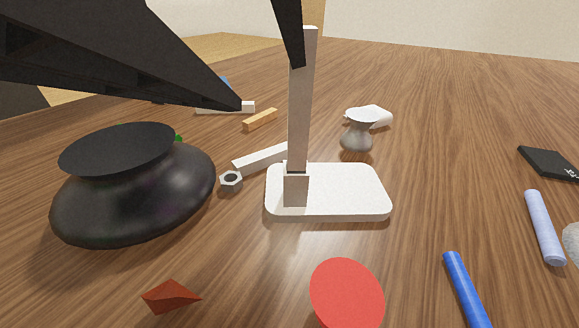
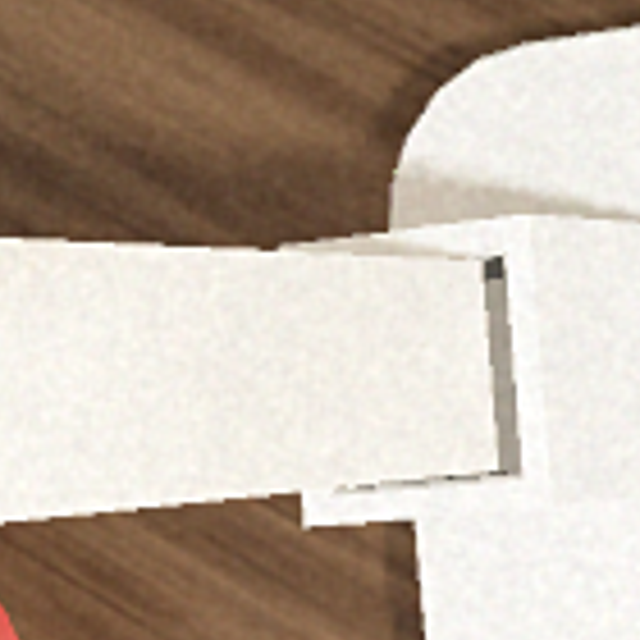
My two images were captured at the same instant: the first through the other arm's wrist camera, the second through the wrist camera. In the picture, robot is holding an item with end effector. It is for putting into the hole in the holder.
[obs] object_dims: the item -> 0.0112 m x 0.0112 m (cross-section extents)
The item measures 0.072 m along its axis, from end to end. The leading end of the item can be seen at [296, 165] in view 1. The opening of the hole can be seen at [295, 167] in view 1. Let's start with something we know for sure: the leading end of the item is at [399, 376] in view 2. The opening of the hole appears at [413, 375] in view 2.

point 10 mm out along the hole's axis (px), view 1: [296, 154]
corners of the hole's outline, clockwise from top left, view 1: [286, 161], [304, 161], [306, 173], [286, 173]
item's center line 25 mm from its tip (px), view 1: [297, 128]
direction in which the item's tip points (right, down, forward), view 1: [-0.02, 0.79, 0.61]
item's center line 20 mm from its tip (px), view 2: [222, 382]
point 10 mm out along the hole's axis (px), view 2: [330, 378]
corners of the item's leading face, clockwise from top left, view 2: [300, 283], [481, 261], [498, 471], [320, 486]
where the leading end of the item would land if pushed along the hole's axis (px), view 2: [413, 375]
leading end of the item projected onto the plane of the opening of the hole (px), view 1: [295, 167]
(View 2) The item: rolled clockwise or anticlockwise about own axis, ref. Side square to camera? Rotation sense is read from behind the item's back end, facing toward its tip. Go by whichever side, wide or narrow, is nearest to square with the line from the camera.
anticlockwise
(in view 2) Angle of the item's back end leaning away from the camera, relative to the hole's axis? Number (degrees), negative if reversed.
-0.3
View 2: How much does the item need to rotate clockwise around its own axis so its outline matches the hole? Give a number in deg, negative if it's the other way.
0.0
